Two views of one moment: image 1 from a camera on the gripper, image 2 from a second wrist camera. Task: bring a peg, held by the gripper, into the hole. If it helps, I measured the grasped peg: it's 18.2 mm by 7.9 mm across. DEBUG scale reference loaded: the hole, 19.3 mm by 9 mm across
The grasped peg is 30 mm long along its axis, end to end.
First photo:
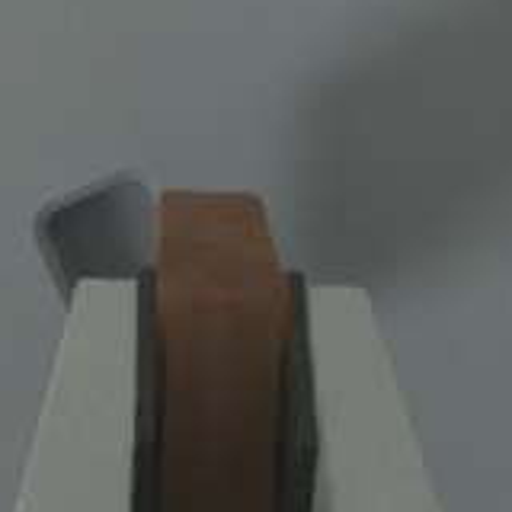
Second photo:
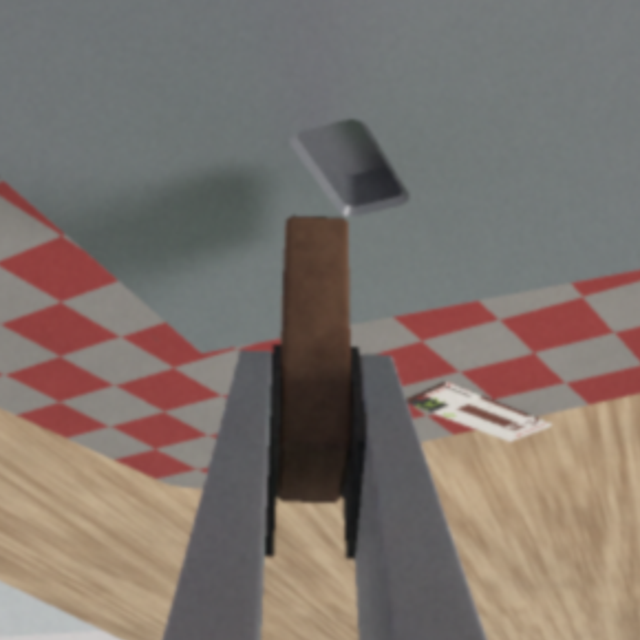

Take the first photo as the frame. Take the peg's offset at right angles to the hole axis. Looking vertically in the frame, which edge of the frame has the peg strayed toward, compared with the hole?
The top edge
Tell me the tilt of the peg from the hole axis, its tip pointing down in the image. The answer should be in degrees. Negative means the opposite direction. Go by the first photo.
0
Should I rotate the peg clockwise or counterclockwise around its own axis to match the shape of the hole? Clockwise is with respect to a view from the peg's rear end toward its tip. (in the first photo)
counterclockwise
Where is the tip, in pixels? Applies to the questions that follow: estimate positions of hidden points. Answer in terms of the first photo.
(205, 311)
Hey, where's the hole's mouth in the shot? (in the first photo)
(138, 305)
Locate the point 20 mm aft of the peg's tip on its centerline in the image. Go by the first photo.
(214, 392)
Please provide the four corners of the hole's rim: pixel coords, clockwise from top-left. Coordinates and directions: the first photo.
(38, 219), (140, 174), (237, 390), (136, 435)
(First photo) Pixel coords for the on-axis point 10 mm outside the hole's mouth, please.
(136, 339)
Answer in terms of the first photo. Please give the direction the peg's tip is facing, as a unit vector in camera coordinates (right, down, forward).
[-0.02, -0.02, 1.00]
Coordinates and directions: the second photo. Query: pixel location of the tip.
(313, 252)
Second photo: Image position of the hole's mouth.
(352, 170)
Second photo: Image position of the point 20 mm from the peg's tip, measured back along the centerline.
(312, 394)
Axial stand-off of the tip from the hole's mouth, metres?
0.0116 m
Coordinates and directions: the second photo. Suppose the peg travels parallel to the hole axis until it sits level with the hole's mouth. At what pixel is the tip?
(314, 181)
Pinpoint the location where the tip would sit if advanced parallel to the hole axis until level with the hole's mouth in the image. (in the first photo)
(201, 273)
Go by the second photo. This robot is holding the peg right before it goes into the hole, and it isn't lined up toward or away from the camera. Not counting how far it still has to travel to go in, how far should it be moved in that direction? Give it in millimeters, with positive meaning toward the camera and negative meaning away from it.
+2.4 mm
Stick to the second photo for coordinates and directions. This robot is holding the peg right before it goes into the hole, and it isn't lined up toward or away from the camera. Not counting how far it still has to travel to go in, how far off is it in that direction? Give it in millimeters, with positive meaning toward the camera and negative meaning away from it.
-2.4 mm
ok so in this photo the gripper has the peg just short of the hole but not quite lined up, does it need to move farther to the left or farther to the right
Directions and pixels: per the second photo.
farther to the right
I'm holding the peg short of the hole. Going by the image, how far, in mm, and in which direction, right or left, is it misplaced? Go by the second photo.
5.2 mm, left
